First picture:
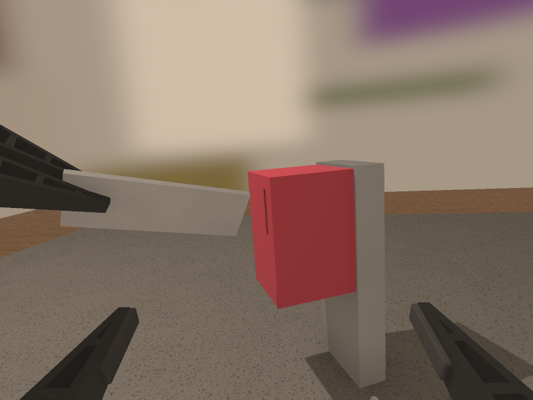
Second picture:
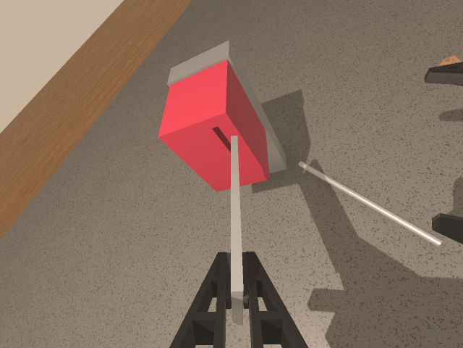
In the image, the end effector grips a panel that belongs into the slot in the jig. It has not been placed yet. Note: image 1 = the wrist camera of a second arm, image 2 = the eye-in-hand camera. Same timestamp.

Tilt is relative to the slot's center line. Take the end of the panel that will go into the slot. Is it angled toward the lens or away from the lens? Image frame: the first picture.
Away from the lens
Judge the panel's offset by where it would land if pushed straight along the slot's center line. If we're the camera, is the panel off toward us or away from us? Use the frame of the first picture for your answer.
toward us
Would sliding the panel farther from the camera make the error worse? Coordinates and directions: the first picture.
No
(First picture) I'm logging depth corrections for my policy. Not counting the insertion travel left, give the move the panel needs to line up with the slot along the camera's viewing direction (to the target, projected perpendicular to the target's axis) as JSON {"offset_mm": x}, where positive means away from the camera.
{"offset_mm": 9.3}
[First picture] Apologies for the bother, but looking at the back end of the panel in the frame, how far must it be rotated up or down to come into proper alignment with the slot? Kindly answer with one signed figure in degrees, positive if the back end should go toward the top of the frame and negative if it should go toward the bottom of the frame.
-12°
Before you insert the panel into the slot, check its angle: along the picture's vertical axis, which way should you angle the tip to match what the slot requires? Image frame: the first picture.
Up
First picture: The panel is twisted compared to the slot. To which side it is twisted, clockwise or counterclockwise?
Clockwise
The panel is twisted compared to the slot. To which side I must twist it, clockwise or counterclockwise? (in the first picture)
Counterclockwise
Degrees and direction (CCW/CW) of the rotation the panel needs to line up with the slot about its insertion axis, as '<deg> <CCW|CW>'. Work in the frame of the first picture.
24 CCW
